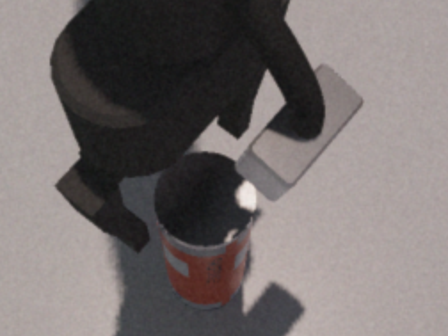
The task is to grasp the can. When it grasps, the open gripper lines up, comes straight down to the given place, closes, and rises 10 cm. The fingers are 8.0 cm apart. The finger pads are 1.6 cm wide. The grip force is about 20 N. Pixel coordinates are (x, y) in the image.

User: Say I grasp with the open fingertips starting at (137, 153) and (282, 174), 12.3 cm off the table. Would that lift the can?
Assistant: No
